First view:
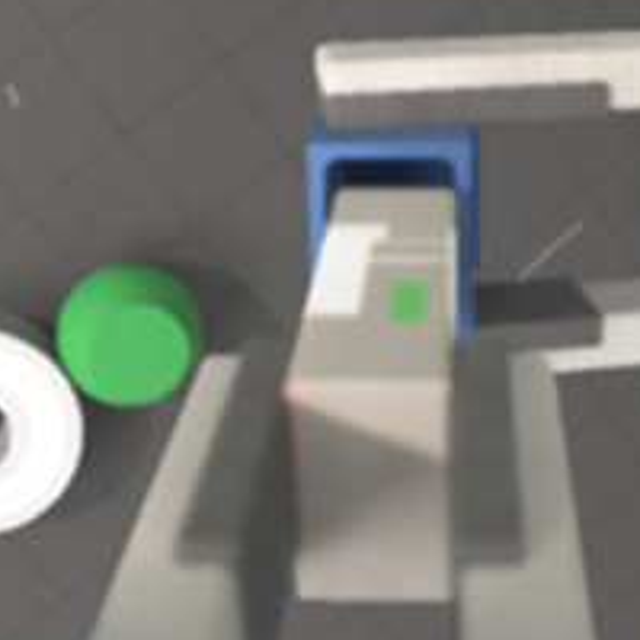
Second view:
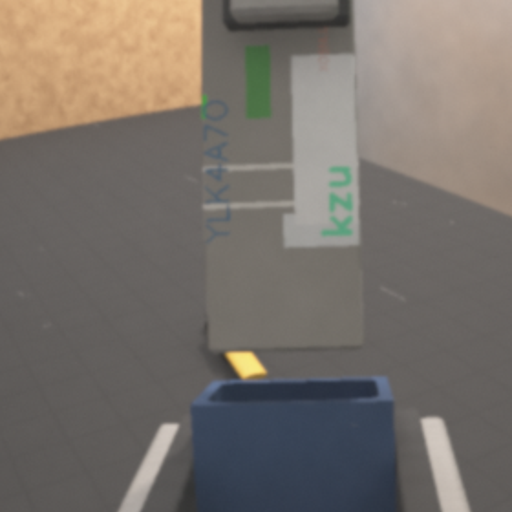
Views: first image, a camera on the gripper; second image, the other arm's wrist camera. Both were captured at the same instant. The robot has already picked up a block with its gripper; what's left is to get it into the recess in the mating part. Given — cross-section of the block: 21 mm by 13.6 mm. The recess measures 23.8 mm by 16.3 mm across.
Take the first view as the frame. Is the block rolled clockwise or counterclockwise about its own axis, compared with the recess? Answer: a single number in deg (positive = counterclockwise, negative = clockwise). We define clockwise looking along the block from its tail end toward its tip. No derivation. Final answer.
0

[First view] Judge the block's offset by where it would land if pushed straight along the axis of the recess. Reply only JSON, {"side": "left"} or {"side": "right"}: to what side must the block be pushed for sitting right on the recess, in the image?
{"side": "left"}

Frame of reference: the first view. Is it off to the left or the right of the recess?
right

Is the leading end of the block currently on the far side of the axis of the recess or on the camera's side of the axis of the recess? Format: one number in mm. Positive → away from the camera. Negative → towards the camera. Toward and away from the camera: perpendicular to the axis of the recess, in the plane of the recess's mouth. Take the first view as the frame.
1

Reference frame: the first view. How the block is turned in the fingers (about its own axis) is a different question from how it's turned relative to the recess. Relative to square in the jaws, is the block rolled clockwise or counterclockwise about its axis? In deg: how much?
0°
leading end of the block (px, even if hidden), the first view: (397, 273)
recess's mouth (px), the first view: (390, 249)
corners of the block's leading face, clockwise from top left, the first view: (343, 193), (448, 193), (450, 349), (348, 349)
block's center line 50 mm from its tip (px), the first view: (375, 470)
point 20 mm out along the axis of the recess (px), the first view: (382, 309)
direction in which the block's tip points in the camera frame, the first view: [-0.01, -0.24, 0.97]
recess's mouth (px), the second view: (295, 390)
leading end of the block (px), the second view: (288, 346)
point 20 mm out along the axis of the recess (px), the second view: (290, 251)
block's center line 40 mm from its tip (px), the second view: (281, 65)
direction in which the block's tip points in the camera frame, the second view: [0.03, 1.00, 0.07]
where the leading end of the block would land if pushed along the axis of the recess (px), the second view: (290, 391)
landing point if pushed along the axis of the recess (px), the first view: (399, 254)

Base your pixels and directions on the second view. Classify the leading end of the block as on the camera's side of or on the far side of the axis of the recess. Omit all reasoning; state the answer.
camera's side

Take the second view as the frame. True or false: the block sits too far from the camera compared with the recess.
False

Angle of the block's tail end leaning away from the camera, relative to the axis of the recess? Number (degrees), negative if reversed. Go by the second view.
0
